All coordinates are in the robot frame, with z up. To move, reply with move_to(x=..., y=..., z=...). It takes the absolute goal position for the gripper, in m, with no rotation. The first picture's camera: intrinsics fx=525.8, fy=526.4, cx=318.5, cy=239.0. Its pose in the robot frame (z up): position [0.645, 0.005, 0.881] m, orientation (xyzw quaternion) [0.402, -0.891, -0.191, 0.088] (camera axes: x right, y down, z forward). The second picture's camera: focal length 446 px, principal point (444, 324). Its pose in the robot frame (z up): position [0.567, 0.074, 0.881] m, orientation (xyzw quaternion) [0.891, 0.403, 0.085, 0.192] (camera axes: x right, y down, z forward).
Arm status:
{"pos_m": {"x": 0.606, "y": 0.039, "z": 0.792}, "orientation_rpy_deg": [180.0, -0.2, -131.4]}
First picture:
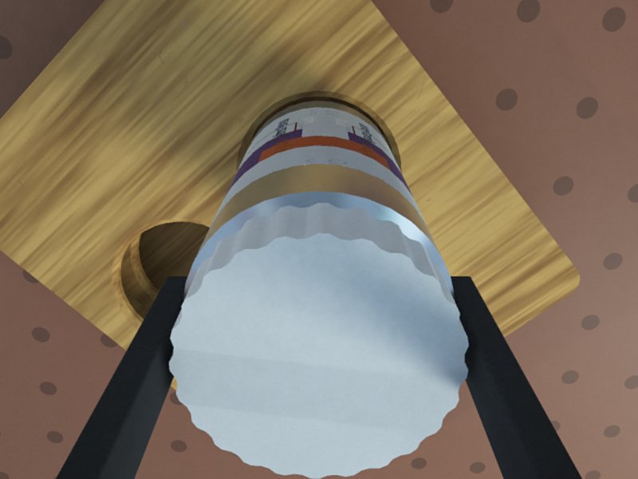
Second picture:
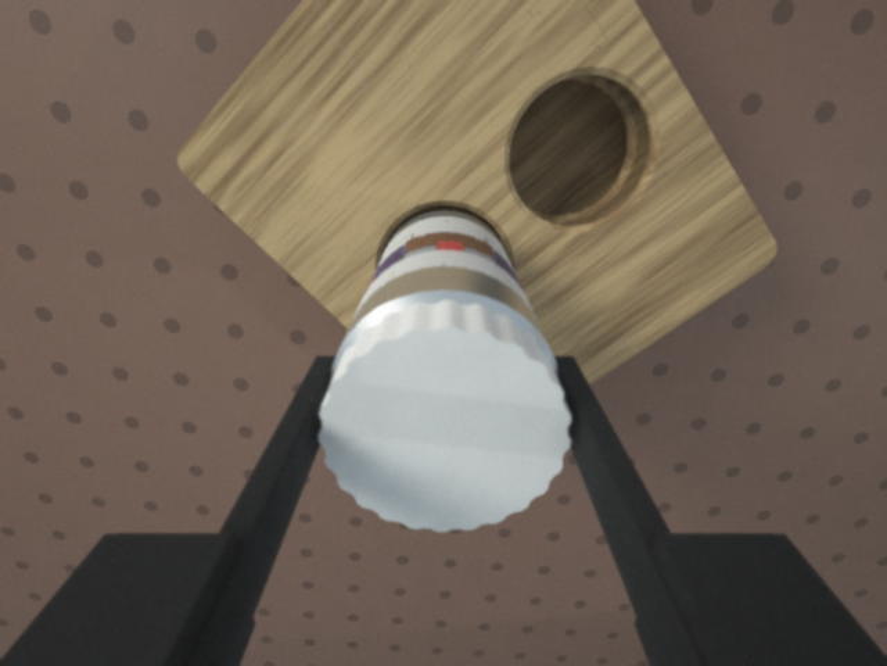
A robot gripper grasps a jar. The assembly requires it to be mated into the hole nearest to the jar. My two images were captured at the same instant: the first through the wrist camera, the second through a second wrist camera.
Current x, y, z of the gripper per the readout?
{"x": 0.606, "y": 0.039, "z": 0.792}
